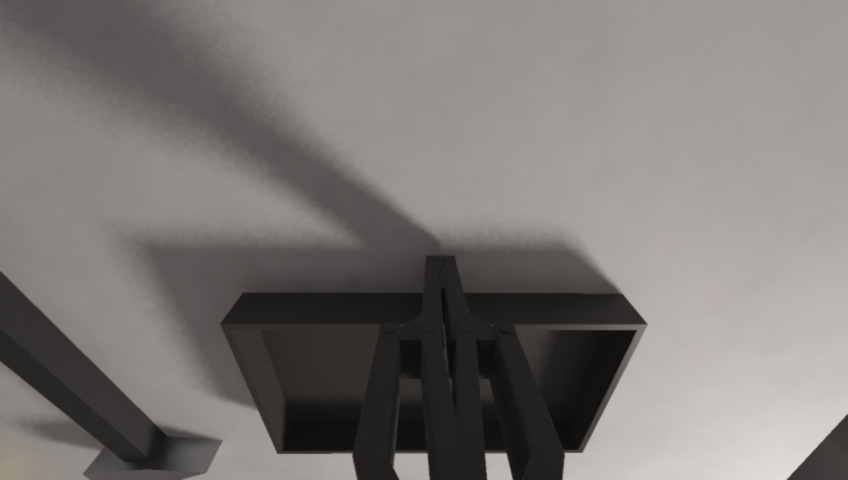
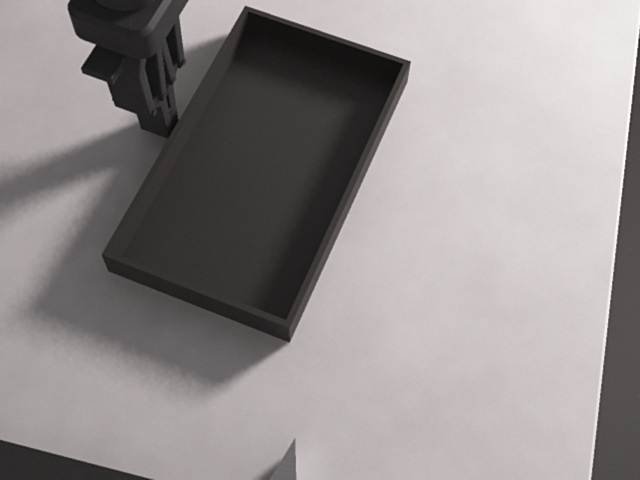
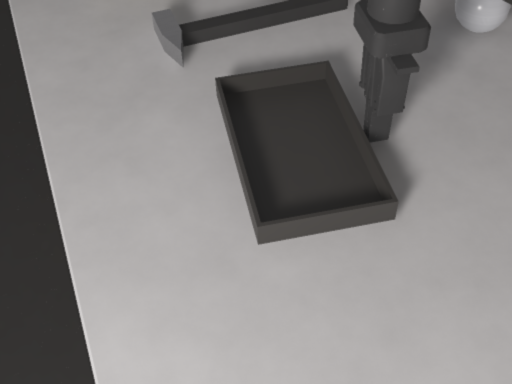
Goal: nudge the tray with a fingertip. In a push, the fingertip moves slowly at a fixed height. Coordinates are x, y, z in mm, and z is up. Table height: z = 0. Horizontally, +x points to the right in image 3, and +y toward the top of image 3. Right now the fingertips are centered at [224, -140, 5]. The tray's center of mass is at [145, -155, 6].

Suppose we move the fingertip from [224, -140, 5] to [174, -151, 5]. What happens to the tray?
It slides along with almost no turn.
